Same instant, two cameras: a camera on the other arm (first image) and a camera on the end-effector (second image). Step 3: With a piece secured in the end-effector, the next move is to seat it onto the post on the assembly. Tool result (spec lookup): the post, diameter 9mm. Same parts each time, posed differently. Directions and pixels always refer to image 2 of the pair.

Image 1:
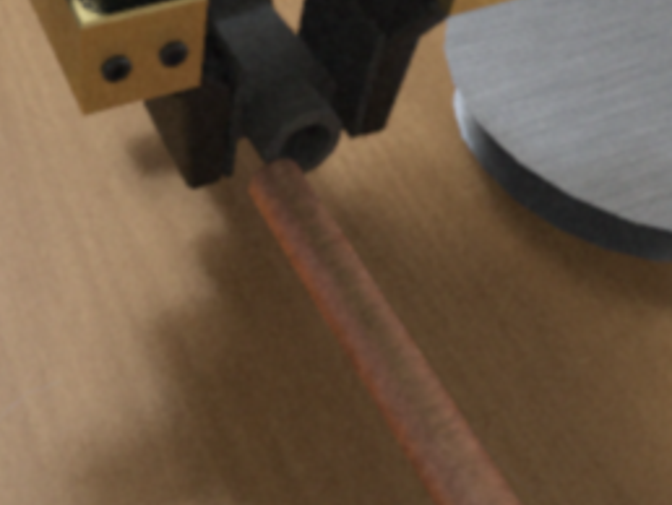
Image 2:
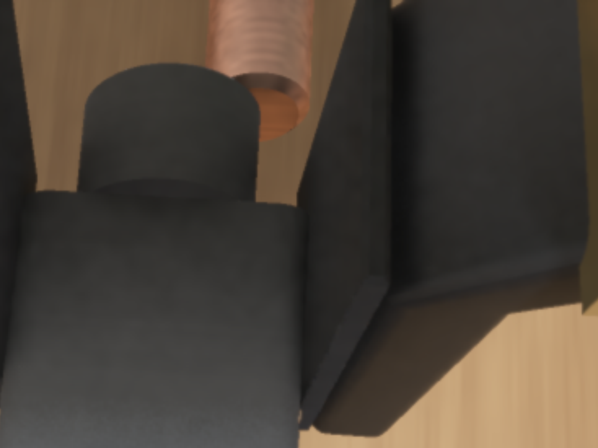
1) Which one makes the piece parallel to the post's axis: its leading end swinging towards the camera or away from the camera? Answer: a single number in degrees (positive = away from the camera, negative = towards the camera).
4

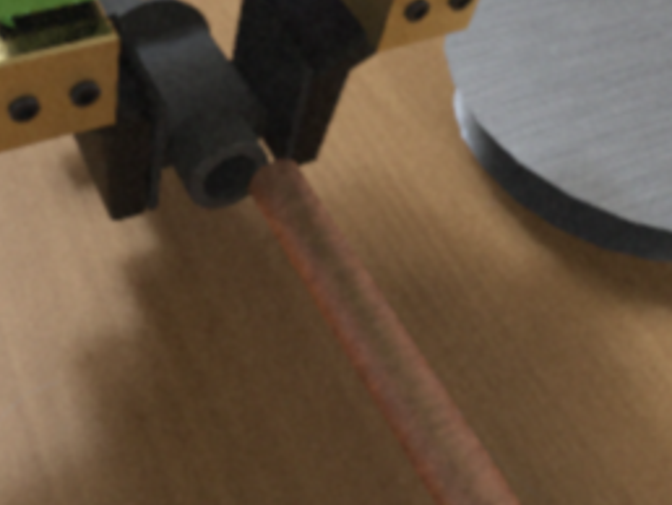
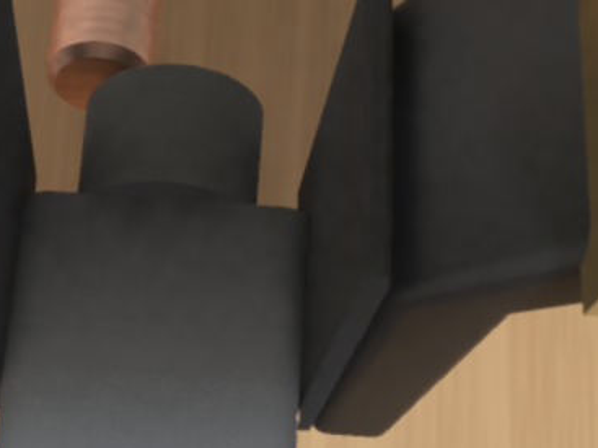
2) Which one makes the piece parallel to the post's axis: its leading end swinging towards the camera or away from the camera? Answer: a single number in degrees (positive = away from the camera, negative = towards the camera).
4

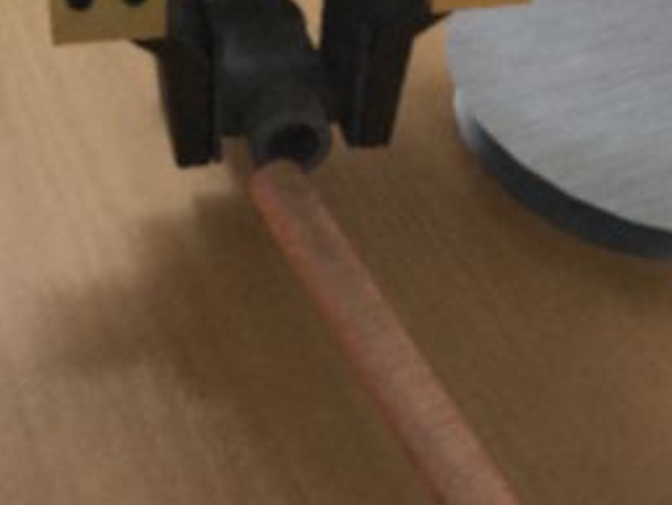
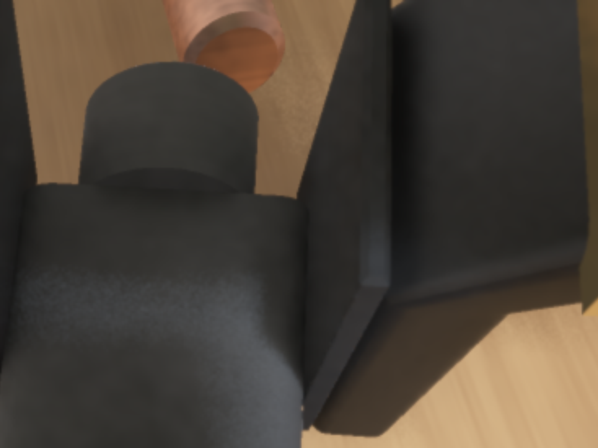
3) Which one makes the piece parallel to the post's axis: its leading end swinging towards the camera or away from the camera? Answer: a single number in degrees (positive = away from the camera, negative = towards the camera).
6

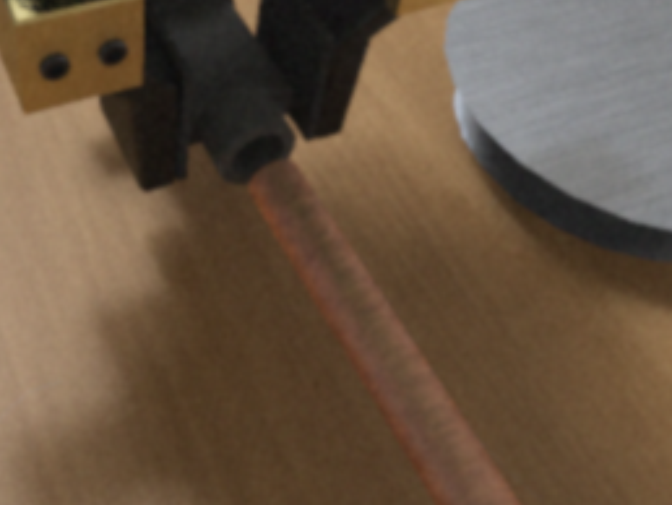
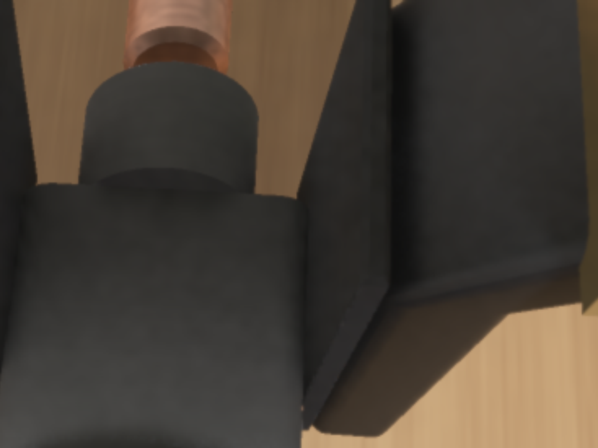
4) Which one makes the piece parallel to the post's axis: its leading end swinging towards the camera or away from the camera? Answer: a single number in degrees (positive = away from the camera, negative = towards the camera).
0

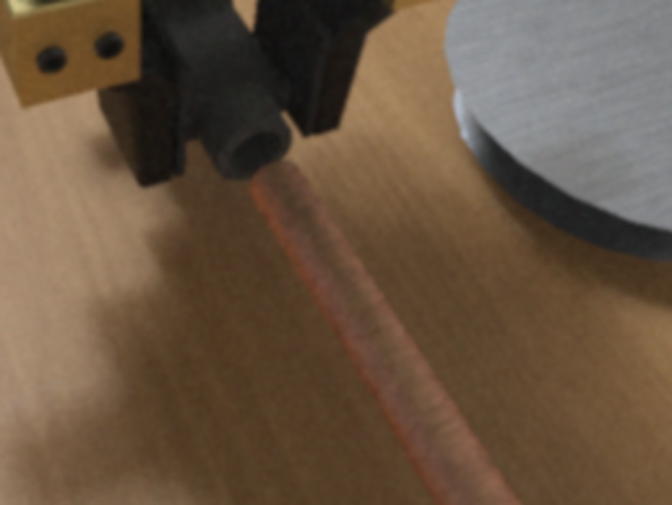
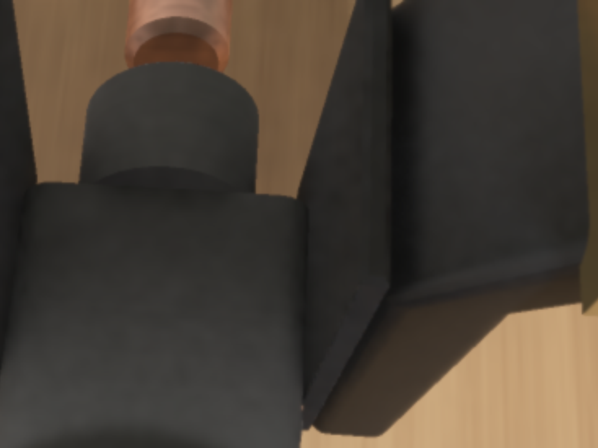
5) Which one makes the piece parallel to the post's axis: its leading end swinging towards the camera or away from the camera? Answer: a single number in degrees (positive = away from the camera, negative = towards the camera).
0

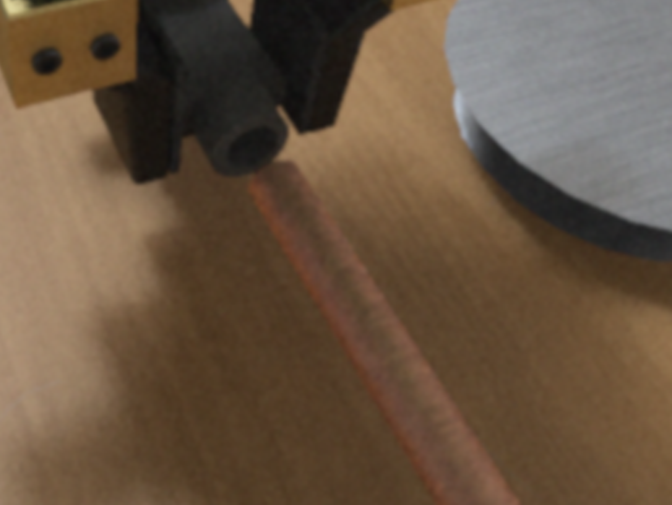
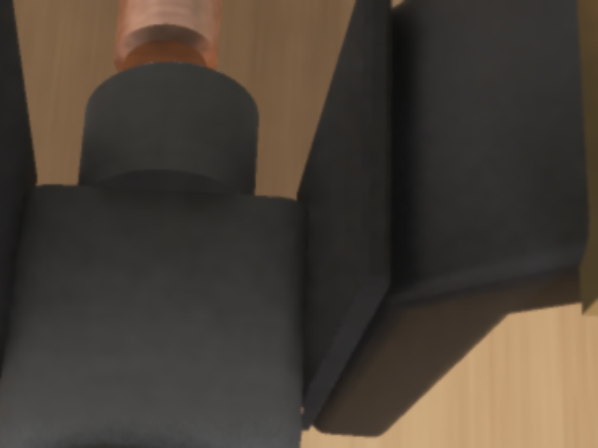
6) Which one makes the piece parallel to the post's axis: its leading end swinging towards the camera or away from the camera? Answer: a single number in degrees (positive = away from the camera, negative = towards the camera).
0
